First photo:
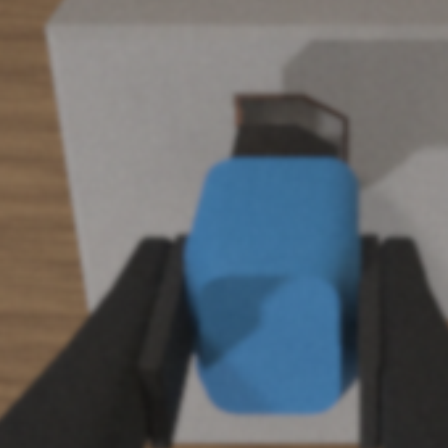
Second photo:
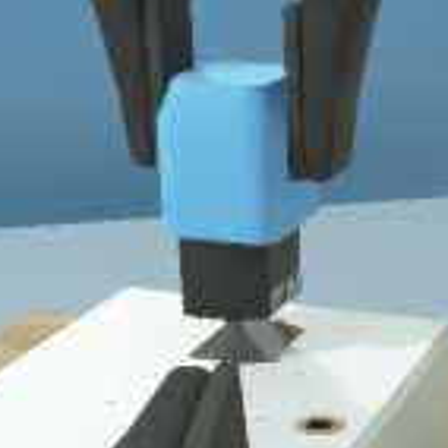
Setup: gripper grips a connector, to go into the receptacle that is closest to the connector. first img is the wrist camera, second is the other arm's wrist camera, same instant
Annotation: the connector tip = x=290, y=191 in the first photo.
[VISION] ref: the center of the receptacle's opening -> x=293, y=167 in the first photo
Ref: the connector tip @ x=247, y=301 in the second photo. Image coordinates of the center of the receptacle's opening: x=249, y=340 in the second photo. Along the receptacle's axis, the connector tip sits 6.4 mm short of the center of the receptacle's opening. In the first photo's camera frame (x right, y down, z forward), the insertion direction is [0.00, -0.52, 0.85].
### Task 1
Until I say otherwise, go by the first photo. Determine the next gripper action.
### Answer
It's lined up and straight, so slide it straight in.
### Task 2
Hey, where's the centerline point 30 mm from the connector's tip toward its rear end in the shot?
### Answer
x=274, y=322
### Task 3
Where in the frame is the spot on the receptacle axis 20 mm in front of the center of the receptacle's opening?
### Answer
x=284, y=243
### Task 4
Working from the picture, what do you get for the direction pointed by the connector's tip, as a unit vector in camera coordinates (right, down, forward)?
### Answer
[0.00, -0.52, 0.86]
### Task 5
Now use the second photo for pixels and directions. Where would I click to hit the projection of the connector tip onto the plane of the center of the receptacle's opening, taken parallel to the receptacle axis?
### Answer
x=249, y=341
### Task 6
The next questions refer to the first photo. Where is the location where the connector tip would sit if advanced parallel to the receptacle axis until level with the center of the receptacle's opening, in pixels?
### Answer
x=293, y=169
